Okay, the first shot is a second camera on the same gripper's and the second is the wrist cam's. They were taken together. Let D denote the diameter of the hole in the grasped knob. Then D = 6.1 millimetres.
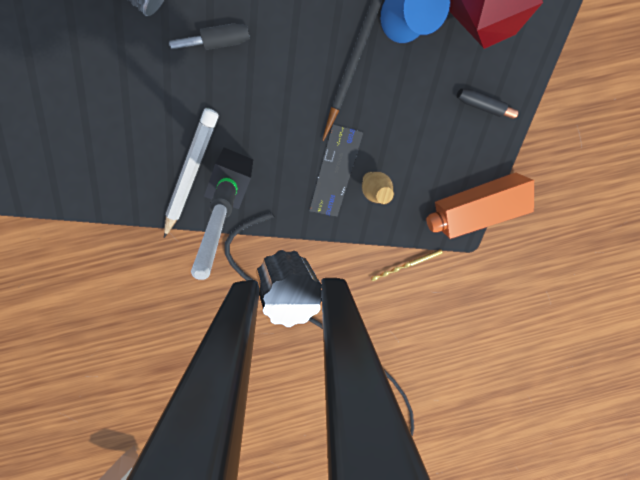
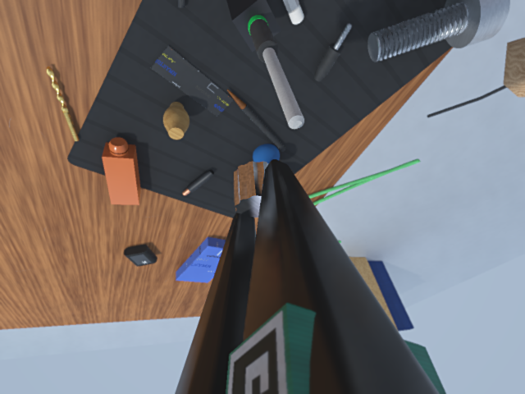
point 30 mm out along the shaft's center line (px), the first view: [178, 343]
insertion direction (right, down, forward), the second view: [-0.17, -0.78, 0.60]
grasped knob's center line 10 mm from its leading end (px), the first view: [290, 291]
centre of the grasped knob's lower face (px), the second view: [255, 174]
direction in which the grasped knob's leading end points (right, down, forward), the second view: [-0.09, -0.87, 0.48]
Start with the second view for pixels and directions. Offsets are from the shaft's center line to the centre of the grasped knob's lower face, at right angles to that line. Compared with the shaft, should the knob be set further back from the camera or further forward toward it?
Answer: Further forward
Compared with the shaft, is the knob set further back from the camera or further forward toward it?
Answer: Further back
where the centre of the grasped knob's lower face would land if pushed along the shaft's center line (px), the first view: [283, 271]
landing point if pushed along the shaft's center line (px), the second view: [255, 171]
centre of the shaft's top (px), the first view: [200, 274]
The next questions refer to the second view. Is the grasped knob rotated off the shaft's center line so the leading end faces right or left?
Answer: right
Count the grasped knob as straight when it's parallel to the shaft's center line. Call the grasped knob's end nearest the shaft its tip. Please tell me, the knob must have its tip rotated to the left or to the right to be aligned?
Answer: To the left.
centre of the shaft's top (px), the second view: [297, 124]
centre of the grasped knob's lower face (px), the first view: [283, 274]
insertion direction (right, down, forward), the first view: [-0.14, -0.46, 0.88]
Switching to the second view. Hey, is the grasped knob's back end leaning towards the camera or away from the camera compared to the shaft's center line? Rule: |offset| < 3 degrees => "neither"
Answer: away
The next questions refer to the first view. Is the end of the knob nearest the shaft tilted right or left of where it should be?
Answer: left
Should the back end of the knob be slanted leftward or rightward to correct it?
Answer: It should be slanted leftward.
